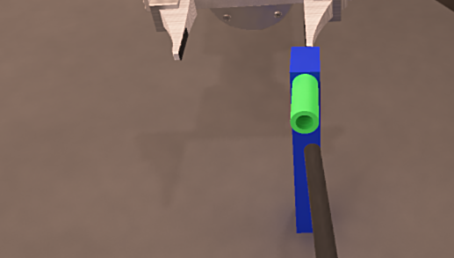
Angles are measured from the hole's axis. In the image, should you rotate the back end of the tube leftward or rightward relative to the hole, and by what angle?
Leftward, 5°

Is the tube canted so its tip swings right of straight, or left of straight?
Left

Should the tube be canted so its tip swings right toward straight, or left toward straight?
Right

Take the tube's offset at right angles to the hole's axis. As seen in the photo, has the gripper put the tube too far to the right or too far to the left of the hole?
It has put it too far to the right.

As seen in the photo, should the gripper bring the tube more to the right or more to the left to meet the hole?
It should bring it more to the left.

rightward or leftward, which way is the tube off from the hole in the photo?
rightward

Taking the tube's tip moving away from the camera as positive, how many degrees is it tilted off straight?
4°

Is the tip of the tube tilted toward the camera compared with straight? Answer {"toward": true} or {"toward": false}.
{"toward": false}

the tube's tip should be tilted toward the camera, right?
yes
